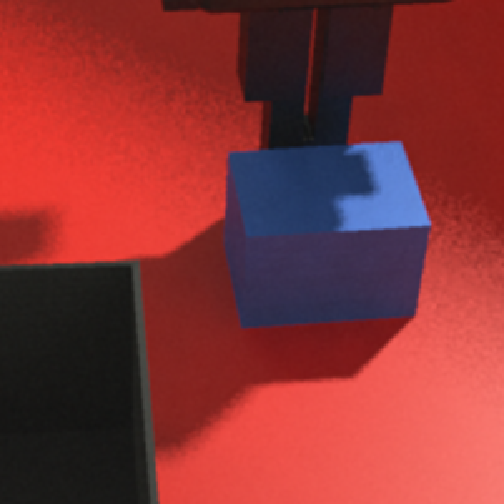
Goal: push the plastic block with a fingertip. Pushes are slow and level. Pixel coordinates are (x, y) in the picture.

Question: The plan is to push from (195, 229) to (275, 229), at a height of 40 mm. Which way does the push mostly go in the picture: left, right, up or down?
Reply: right

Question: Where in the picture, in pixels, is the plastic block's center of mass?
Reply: (321, 234)

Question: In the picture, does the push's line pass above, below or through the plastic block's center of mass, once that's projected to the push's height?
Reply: Below it

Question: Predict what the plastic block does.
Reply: It slides, and turns counterclockwise by about 10° (seen from above).
